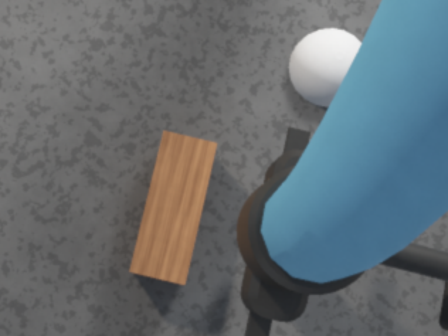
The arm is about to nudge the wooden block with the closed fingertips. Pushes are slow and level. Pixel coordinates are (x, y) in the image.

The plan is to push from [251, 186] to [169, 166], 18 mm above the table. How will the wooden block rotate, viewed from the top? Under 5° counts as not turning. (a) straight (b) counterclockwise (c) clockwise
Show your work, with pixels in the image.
In the image, it goes mostly left.
The center of mass is at [173, 209].
The push's line passes above the center of mass.
Pushing left, above the center of mass, turns it counterclockwise.
Answer: b
